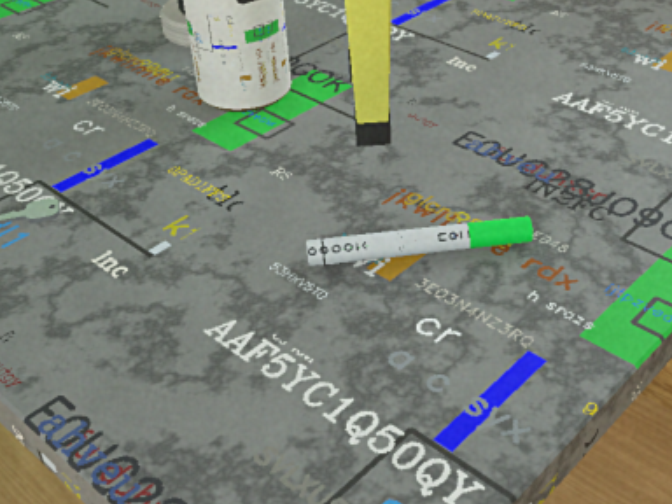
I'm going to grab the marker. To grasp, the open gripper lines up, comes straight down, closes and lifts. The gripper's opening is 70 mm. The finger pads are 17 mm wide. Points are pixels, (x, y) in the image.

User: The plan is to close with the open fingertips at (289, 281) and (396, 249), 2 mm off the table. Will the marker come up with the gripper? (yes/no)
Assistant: no
